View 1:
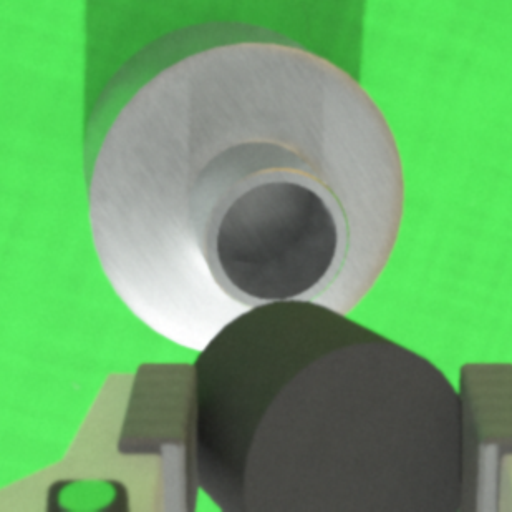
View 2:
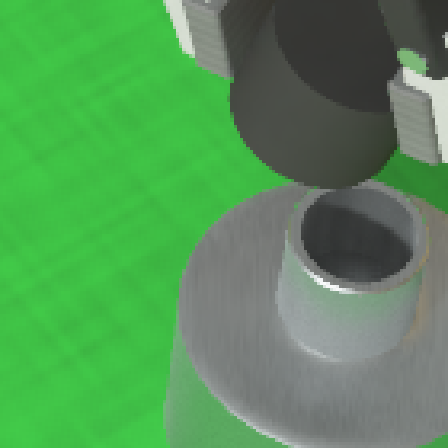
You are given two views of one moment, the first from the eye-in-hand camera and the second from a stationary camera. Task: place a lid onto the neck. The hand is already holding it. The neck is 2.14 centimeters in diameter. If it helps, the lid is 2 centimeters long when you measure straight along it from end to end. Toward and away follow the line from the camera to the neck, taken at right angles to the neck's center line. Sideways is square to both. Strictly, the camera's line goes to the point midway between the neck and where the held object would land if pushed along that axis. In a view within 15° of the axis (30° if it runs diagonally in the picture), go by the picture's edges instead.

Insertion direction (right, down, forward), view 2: [0.00, 0.59, 0.81]
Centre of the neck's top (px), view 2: [358, 234]
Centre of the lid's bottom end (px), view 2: [313, 114]
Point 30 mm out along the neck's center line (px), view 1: [325, 313]

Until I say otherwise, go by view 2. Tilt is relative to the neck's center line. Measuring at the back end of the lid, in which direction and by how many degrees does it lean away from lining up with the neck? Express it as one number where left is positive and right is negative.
-13°

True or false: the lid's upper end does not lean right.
false
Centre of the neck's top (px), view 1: [277, 241]
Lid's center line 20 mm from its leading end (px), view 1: [360, 467]
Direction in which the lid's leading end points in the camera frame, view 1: [-0.40, -0.06, 0.91]
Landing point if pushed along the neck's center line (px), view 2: [290, 252]

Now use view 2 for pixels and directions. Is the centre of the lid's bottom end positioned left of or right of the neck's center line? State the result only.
Left

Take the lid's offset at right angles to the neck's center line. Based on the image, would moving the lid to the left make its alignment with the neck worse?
Yes
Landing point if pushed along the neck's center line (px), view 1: [233, 304]
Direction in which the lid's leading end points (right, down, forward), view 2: [-0.23, 0.54, 0.81]

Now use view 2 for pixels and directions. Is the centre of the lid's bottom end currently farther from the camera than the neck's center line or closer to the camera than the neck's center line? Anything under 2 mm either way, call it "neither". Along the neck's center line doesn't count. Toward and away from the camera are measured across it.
Closer
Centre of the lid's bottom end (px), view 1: [281, 408]
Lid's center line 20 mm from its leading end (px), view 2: [359, 38]

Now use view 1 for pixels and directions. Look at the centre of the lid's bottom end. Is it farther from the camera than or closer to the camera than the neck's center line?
Farther

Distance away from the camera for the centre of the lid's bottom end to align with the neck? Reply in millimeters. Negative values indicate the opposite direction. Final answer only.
-4.9
